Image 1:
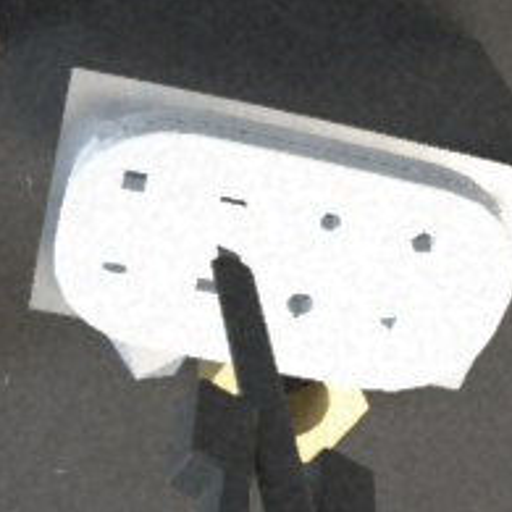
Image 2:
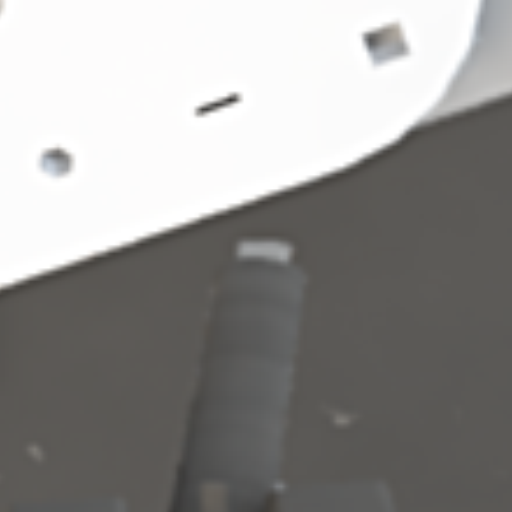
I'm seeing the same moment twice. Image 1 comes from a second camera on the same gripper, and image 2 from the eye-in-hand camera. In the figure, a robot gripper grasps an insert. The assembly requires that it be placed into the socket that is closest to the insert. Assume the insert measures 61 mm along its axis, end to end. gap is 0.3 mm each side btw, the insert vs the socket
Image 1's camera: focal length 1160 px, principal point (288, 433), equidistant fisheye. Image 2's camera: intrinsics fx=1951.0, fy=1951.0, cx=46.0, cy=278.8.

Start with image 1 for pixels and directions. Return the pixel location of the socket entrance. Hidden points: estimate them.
(233, 201)
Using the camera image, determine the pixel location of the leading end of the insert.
(227, 250)
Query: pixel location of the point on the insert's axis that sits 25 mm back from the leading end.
(253, 360)
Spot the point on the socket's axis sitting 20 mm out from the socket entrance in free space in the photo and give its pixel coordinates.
(232, 272)
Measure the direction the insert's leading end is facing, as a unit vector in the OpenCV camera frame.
[-0.18, -0.73, 0.66]
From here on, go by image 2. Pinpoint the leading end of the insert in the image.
(265, 245)
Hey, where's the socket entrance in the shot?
(217, 104)
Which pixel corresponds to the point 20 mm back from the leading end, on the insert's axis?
(242, 380)
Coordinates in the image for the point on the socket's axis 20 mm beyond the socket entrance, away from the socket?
(225, 204)
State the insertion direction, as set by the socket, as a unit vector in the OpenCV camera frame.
[0.04, -0.52, 0.85]
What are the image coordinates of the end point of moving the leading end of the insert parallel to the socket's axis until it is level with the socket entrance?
(252, 138)
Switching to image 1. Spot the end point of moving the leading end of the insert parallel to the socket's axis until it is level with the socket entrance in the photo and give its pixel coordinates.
(229, 176)
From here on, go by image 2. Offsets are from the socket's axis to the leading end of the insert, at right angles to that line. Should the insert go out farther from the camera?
No
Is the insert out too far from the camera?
Yes
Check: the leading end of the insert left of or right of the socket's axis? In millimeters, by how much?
3.1 mm right
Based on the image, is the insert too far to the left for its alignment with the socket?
No
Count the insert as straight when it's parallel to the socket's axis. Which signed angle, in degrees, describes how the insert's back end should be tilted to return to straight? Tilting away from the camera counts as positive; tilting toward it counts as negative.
-3°
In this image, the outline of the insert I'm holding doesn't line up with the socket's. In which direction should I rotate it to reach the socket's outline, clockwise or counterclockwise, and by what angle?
Counterclockwise, 21°.
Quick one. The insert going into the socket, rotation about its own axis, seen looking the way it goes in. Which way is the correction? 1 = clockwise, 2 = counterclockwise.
2
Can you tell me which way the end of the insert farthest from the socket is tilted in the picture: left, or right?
Left
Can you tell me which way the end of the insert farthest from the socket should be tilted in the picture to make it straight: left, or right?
Right
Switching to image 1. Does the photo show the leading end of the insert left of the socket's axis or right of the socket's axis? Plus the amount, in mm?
0.8 mm left
